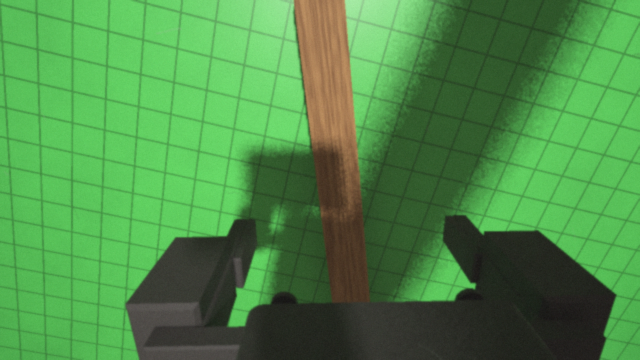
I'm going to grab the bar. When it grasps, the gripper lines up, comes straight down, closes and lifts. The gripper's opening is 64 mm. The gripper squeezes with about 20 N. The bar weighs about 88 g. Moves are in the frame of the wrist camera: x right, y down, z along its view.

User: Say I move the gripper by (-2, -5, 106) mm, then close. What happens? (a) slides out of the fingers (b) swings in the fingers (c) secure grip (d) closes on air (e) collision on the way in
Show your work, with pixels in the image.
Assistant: Open fingertips: (283, 200) and (383, 198)
Their height above the table: 13 mm
Way in: clear.
The fingers overlap it by 12 mm from their tips.
Width at the pads: 26 mm
Once gripped, the pads press on it about 5° from head-on.
Weight: about 88 g
Center of mass: (339, 195), 2 mm horizontally from the middle of where it's gripped
The pads can hold that.
Answer: c

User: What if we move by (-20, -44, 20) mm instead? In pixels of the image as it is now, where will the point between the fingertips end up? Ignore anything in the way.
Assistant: (294, 111)

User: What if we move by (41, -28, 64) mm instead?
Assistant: (417, 159)
